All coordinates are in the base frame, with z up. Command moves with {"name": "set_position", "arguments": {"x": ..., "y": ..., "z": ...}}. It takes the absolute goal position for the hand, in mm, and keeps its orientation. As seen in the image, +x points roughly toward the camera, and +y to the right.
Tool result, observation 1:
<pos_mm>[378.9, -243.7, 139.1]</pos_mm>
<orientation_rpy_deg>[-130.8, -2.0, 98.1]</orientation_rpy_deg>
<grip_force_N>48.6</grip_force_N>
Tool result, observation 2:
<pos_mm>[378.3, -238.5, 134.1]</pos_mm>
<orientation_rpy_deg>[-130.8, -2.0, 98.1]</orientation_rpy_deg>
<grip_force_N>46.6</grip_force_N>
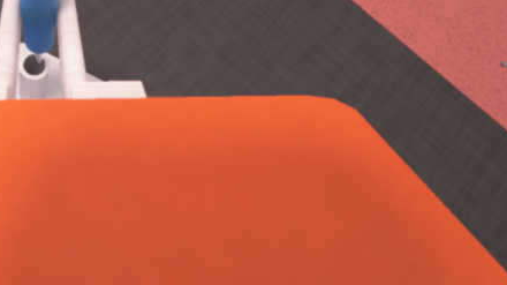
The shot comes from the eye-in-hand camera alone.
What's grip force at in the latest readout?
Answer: 46.6 N
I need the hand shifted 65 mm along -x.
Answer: {"name": "set_position", "arguments": {"x": 313.3, "y": -238.5, "z": 134.1}}
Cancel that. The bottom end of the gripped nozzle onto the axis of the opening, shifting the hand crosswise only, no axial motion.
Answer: {"name": "set_position", "arguments": {"x": 377.9, "y": -240.6, "z": 134.1}}
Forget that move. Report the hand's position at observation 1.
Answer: [378.9, -243.7, 139.1]
